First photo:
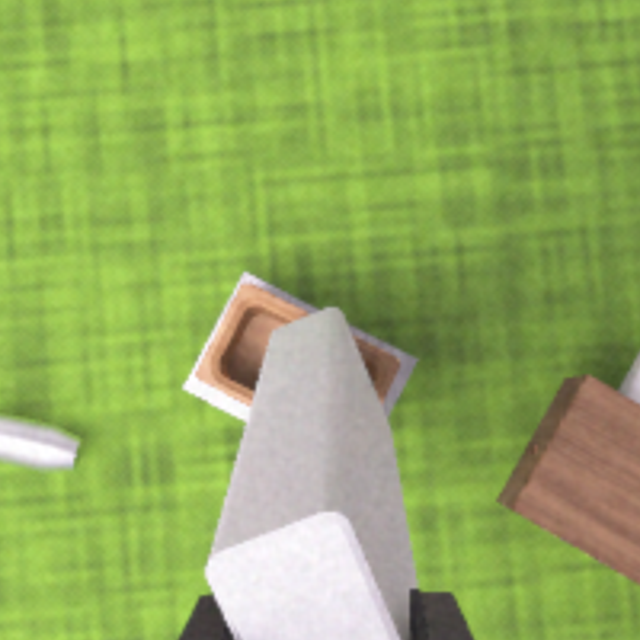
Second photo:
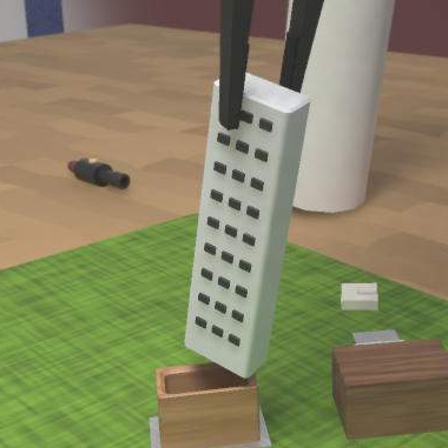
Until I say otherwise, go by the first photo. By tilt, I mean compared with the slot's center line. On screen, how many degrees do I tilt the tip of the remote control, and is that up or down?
16°, down
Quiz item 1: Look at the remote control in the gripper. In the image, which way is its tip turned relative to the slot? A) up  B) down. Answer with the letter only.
A
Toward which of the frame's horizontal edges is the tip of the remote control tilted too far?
Toward the top edge
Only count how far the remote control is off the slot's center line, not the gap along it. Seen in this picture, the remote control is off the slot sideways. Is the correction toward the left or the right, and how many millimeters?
Toward the left, 7.4 mm
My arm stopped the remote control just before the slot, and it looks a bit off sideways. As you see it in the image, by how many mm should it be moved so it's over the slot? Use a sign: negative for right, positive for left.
+7.4 mm
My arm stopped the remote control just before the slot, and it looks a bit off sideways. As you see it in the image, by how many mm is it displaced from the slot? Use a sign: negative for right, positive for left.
-7.4 mm
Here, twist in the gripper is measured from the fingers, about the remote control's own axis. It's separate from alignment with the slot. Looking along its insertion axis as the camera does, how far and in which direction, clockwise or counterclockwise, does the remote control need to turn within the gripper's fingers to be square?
It needs to turn 21° clockwise in the fingers.
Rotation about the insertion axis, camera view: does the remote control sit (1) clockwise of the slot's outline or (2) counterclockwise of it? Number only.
1
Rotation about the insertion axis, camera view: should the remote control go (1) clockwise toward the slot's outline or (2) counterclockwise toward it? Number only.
2
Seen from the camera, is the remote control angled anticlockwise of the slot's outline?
No
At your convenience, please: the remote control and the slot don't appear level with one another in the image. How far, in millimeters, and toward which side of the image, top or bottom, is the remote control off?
Toward the bottom, 3.9 mm
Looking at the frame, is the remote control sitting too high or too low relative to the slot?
Too low
